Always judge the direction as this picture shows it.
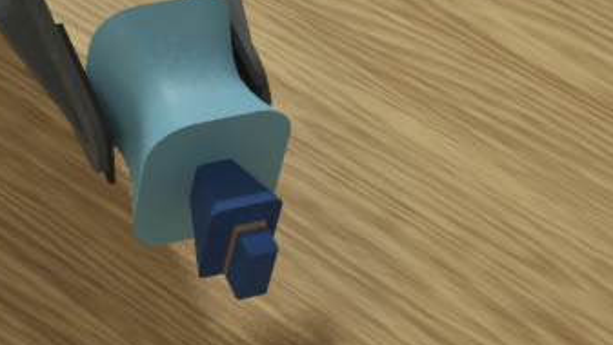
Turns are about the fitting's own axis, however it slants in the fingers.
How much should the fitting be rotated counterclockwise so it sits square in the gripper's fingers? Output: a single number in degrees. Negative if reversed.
9.2
